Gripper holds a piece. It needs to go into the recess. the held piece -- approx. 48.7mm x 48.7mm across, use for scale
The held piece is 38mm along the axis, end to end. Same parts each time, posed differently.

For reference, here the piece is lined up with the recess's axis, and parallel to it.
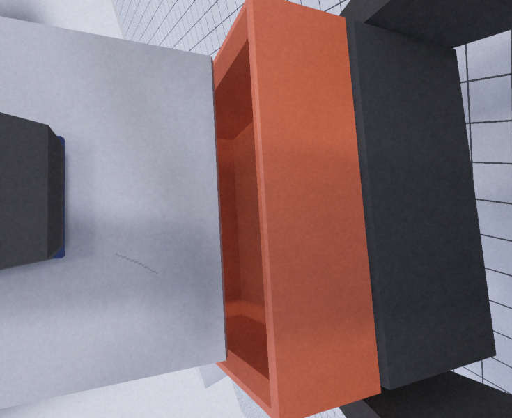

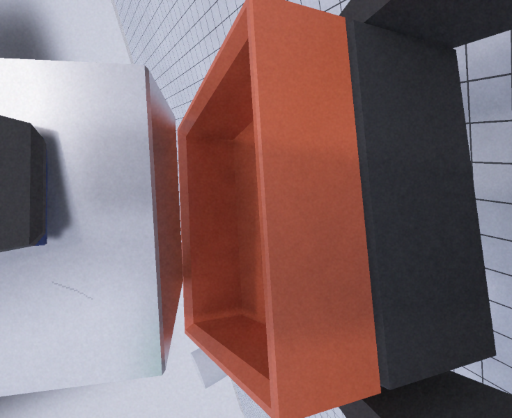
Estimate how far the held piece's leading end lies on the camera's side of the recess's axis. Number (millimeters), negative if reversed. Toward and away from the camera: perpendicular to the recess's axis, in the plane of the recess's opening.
-2

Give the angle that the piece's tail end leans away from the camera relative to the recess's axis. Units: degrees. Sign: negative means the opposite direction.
14

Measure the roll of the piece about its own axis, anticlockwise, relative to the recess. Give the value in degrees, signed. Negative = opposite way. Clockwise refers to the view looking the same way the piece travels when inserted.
-13

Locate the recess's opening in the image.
[206, 216]

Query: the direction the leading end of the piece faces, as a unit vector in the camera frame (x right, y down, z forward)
[0.98, -0.04, 0.21]

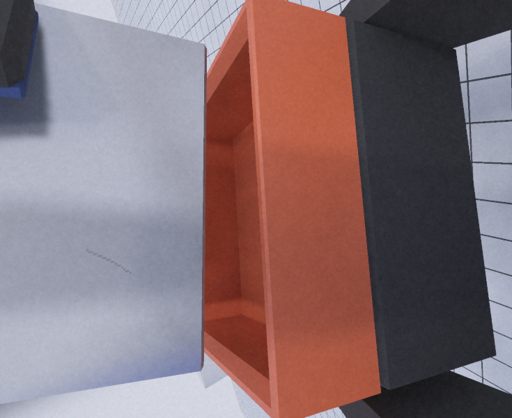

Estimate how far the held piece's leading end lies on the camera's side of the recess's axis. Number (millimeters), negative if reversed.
3

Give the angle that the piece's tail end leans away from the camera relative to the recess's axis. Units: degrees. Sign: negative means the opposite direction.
1

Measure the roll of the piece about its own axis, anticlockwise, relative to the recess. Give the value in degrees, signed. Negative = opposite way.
-1

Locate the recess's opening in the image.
[206, 216]

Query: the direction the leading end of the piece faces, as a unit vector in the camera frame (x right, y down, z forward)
[0.90, 0.04, 0.43]

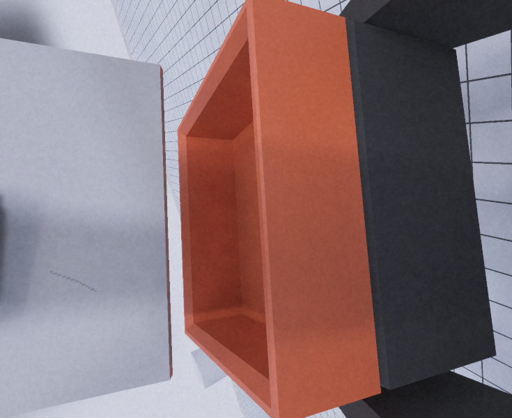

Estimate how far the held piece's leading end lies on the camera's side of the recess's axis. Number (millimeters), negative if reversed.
-2

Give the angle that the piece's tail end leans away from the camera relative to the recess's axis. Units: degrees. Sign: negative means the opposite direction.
0

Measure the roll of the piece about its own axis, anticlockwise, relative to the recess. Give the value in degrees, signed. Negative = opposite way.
0

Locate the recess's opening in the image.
[206, 216]

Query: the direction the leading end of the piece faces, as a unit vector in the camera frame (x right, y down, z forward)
[0.90, -0.01, 0.44]

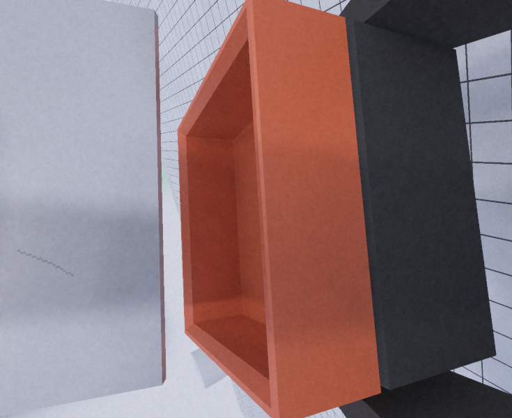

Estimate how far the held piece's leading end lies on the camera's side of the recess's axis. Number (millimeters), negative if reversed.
7

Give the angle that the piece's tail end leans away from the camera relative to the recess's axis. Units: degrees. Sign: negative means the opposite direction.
5

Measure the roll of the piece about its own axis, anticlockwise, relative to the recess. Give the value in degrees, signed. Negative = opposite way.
0

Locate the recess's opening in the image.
[206, 216]

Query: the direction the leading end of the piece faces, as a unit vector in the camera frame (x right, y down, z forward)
[0.93, -0.01, 0.37]

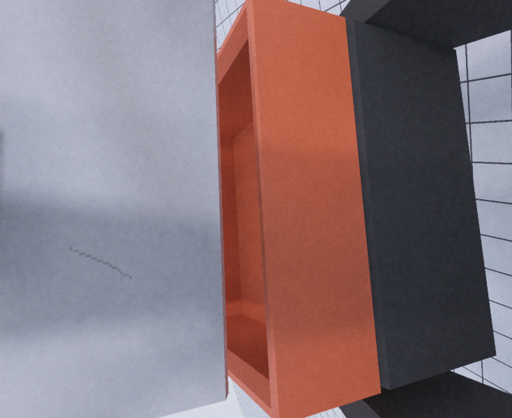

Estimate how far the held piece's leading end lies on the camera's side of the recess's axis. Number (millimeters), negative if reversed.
14

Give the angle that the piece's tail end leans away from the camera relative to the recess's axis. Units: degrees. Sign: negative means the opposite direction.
-1

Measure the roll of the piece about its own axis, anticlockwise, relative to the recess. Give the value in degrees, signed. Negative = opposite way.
0

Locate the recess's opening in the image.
[206, 216]

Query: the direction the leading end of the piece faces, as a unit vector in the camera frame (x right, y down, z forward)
[0.89, 0.01, 0.45]

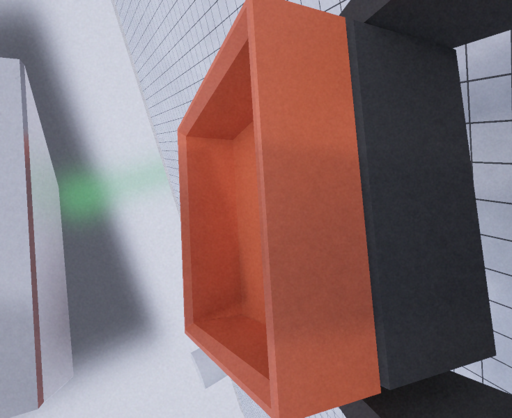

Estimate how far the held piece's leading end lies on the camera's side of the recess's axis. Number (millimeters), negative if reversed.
-2

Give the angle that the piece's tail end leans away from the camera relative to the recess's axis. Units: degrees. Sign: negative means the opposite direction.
-2

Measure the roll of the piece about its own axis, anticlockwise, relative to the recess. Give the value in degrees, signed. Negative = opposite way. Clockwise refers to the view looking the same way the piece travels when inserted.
12

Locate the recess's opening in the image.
[206, 216]

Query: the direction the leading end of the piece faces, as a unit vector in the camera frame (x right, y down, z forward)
[0.87, -0.09, 0.48]

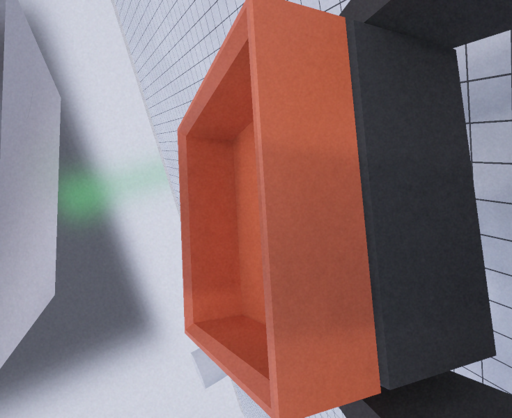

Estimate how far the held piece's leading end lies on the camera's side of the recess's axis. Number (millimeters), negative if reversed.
3

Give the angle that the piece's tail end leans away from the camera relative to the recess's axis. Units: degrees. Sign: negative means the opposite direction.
1

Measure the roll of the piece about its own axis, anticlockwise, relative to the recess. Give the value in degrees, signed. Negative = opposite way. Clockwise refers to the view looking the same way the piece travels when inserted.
-6

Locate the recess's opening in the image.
[206, 216]

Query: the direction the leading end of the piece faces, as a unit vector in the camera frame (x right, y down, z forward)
[0.90, 0.02, 0.43]
